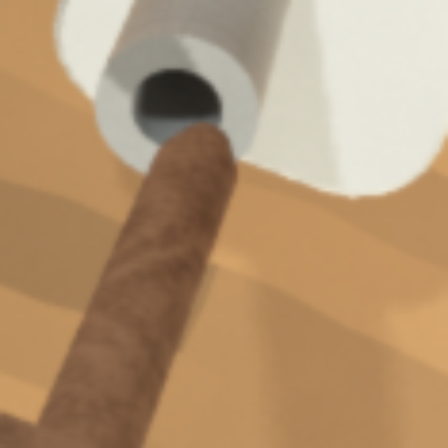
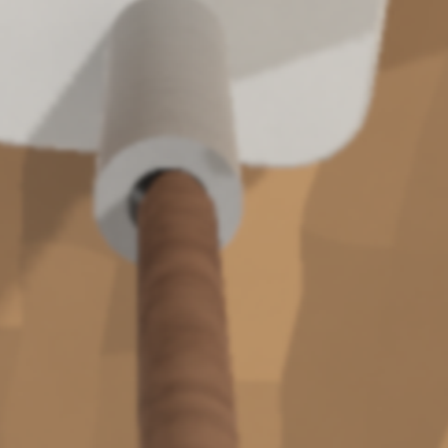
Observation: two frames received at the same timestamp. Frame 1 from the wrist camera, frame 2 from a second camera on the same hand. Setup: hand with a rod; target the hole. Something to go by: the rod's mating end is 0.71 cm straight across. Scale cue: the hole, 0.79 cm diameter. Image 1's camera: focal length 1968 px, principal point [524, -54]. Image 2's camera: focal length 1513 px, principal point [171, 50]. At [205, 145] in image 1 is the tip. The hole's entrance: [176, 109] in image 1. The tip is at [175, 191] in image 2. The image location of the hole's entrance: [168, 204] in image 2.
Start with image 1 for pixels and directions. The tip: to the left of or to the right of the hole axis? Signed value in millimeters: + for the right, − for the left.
3

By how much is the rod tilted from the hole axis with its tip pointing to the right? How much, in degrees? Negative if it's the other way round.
2

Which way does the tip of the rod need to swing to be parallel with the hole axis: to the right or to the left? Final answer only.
Left
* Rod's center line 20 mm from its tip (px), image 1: [154, 273]
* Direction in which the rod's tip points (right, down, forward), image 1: [0.04, -0.39, 0.92]
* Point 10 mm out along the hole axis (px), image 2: [168, 258]
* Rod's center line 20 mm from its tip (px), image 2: [182, 318]
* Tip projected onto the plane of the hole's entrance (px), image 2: [175, 174]
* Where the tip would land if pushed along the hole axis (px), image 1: [211, 126]

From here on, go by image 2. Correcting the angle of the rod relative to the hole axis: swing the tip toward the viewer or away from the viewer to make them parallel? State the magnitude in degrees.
Away, 2°

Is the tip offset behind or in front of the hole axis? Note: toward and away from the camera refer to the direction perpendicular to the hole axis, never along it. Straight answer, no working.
In front
